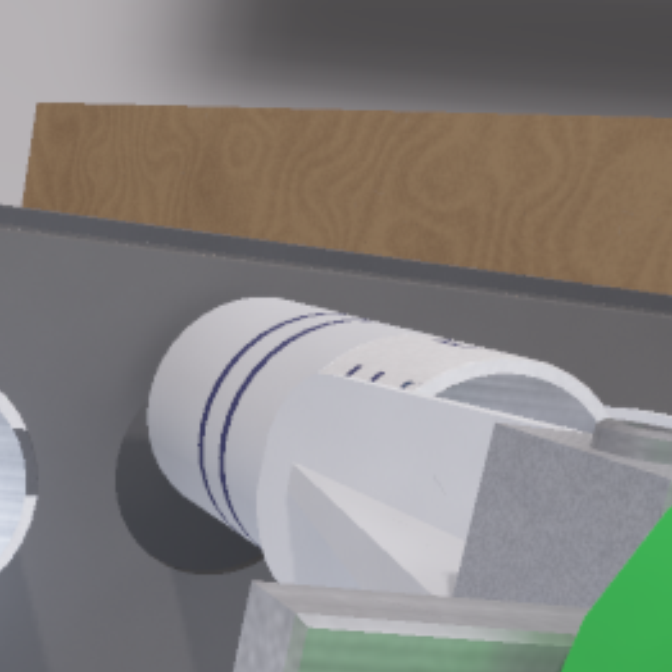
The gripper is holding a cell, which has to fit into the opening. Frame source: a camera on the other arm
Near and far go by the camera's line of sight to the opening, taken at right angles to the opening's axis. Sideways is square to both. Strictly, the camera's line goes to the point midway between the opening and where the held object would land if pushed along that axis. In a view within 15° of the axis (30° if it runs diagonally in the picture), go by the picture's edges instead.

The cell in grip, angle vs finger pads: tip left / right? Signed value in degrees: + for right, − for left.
0
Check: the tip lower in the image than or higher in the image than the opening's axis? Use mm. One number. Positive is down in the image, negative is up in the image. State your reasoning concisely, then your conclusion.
Tip at (252, 407), opening at (220, 471)
Gap along the axis ≈ 4.4 mm
Pushed straight in, it lands at (240, 402)
Its miss has a component of 70.2 px up in the image
Scale that way ≈ 6.6 px/mm
Offset = 70.2 / 6.6 = 10.6 mm
=> -10.6
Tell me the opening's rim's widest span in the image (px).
221
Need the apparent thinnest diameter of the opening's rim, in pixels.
197
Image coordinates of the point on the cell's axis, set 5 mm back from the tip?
(266, 414)
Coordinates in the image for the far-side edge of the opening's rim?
(307, 515)
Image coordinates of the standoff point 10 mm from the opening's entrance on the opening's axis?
(246, 486)
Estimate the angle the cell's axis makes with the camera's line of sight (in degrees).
26
